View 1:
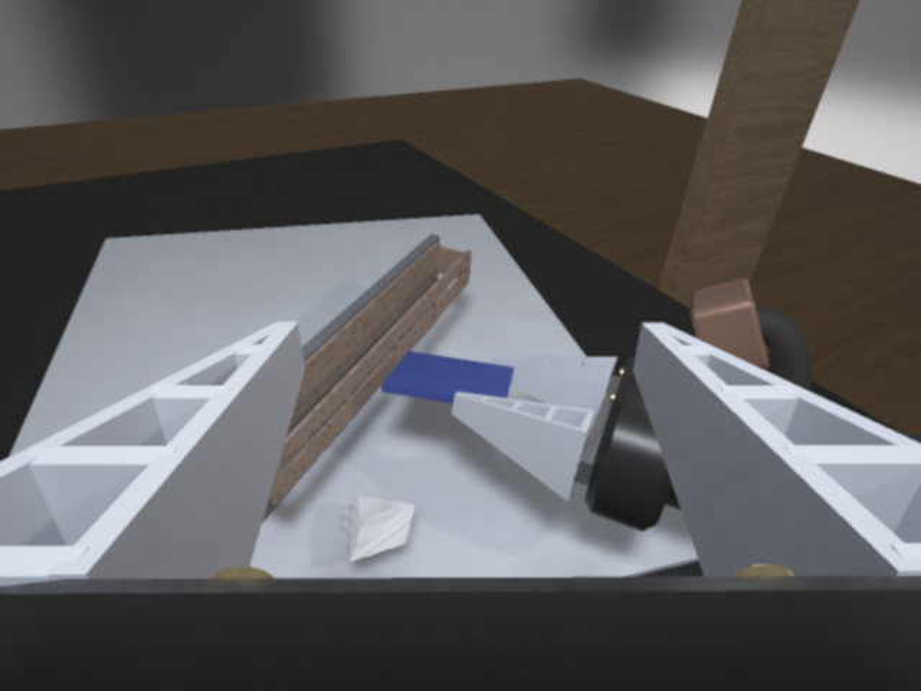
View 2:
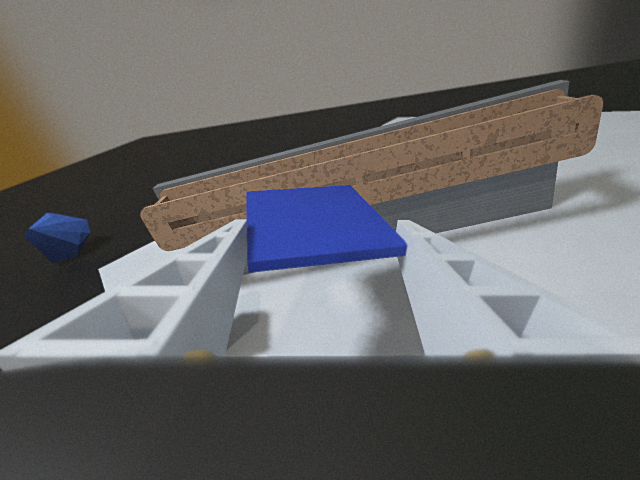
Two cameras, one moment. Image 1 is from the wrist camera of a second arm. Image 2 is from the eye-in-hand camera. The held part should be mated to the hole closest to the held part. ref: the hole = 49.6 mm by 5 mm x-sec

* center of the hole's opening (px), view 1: [374, 371]
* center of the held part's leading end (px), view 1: [395, 369]
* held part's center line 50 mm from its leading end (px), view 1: [488, 384]
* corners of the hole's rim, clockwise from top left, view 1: [395, 343], [395, 350], [350, 401], [349, 393]
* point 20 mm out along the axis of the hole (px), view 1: [406, 381]
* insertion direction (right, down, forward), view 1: [-0.92, -0.27, 0.29]
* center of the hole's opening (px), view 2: [308, 193]
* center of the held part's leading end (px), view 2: [299, 192]
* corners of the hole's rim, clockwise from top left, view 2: [261, 200], [354, 177], [356, 186], [264, 208]
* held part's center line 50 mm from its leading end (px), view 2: [323, 241]
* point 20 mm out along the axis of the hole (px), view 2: [308, 210]
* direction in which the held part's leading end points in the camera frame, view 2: [-0.20, -0.43, 0.88]
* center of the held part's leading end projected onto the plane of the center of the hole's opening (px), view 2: [300, 181]
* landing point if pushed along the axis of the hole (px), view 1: [371, 362]
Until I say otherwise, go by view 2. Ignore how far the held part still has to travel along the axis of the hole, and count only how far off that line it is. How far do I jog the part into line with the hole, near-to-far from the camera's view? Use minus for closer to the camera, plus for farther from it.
+6 mm
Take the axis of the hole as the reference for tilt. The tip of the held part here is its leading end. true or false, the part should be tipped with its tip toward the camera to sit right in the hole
true
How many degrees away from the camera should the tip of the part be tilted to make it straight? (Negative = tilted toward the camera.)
-4°
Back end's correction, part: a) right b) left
b
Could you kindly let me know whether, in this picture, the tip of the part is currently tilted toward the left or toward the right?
The tip is tilted toward the left.
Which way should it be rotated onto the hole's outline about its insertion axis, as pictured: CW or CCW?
CCW
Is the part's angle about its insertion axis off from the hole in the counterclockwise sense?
No.
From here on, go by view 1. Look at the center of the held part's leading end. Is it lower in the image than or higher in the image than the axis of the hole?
higher
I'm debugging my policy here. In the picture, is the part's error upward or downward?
Upward
